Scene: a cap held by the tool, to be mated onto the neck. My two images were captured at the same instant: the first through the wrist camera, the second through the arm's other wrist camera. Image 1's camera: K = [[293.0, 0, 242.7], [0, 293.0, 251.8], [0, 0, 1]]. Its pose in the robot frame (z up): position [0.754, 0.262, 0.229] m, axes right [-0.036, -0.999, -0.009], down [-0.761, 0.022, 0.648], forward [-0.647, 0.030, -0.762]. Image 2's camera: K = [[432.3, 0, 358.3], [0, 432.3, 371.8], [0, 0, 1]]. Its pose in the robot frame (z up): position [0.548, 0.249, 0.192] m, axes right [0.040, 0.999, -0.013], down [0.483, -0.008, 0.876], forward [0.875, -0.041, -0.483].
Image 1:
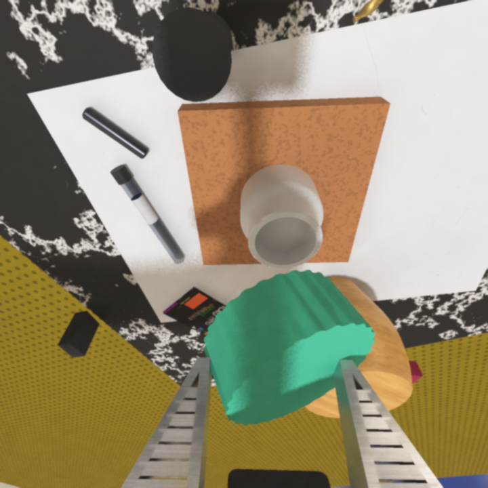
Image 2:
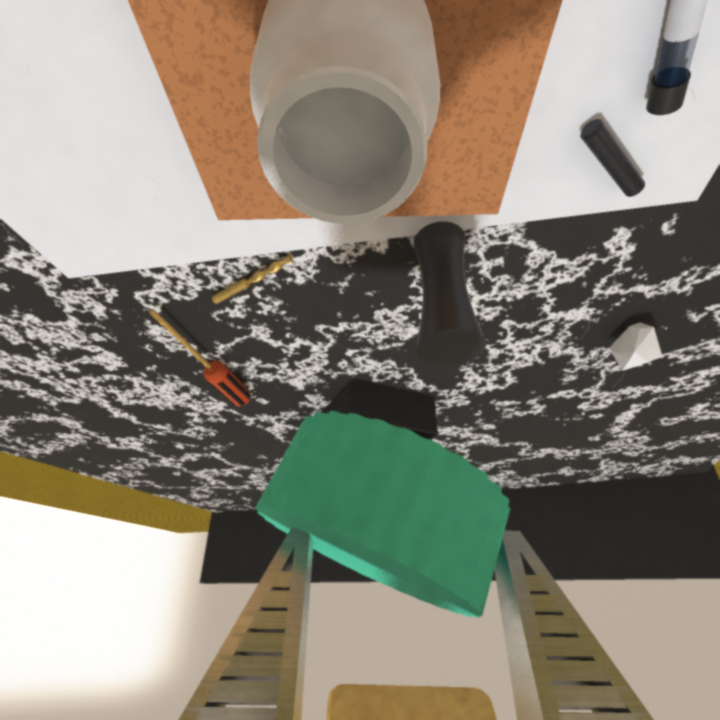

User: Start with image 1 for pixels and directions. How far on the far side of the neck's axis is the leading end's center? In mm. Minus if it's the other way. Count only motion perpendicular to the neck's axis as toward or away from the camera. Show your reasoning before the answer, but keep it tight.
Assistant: Image 1: leading end at [272, 323], neck at [285, 242]
Image 2: leading end at [398, 471], neck at [342, 160]
Let g be the gap along the axis, d the offset away from image 1's camera, and s the offset to the right in image 1
s ≈ -11.1 mm
In image 1 it looks 30.5 mm out along the axis: 0.63 g + 0.78 d + 0.03 s = 30.5
In image 2 it looks 71.0 mm out along the axis: 0.58 g - 0.79 d + 0.2 s = 71.0
Solving: g = 85.7 mm, d = -29.7 mm
Answer: -29.7

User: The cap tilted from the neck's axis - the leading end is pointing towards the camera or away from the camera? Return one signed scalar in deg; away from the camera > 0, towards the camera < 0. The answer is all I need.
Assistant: -5
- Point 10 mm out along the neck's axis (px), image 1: [286, 252]
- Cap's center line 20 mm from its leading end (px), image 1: [299, 369]
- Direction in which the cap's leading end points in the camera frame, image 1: [-0.38, -0.61, 0.69]
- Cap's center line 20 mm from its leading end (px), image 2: [368, 547]
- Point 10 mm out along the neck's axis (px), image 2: [341, 182]
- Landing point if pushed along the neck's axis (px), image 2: [390, 232]
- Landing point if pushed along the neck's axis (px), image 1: [263, 207]
